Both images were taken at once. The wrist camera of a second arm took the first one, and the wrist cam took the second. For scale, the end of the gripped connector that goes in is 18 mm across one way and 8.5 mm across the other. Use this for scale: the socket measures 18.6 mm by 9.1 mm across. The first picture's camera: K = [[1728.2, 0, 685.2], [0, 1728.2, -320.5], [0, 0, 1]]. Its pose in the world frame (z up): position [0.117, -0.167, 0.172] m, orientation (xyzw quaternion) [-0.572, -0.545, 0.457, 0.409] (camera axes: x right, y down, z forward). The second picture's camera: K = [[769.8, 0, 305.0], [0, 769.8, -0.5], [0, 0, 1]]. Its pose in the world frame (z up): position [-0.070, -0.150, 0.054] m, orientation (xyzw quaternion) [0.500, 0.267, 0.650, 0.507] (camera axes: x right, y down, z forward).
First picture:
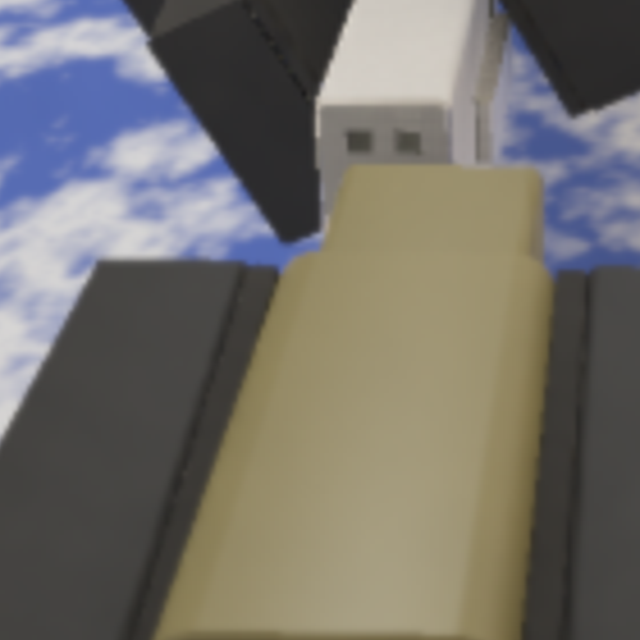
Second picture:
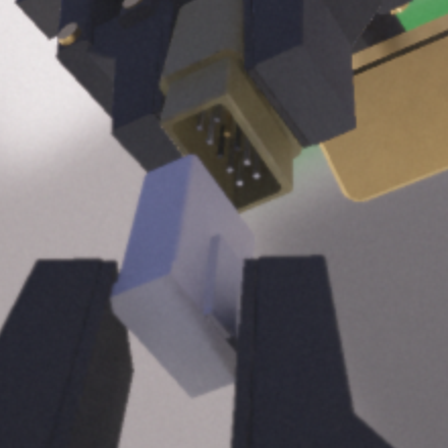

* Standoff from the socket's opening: 6.5 mm
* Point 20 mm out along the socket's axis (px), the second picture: [216, 260]
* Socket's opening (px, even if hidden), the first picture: [449, 311]

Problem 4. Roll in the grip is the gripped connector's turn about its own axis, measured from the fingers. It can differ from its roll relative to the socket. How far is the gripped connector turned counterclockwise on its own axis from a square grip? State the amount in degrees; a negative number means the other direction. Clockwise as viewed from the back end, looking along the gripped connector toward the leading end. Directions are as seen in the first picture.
+27

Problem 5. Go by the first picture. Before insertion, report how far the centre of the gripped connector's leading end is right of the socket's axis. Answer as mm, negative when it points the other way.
-4.9

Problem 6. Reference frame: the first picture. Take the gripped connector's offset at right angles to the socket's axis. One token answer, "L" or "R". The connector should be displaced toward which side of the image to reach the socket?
R
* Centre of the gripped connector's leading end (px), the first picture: [388, 223]
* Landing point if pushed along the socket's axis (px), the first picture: [370, 291]
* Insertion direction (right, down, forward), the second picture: [-0.02, -0.46, 0.89]
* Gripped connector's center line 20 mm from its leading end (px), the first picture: [433, 56]
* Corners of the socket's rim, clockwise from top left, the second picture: [168, 126], [222, 101], [284, 190], [232, 211]
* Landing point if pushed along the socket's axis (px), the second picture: [205, 176]
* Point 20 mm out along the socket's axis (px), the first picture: [487, 122]
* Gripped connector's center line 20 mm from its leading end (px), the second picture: [184, 322]

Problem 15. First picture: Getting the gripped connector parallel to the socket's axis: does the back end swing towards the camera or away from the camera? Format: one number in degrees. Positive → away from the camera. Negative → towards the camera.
0
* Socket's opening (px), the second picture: [227, 158]
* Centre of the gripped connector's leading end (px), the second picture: [201, 206]

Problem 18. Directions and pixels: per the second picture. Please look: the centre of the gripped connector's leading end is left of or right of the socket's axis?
Left

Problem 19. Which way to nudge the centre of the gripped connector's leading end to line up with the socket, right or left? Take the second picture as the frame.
Right
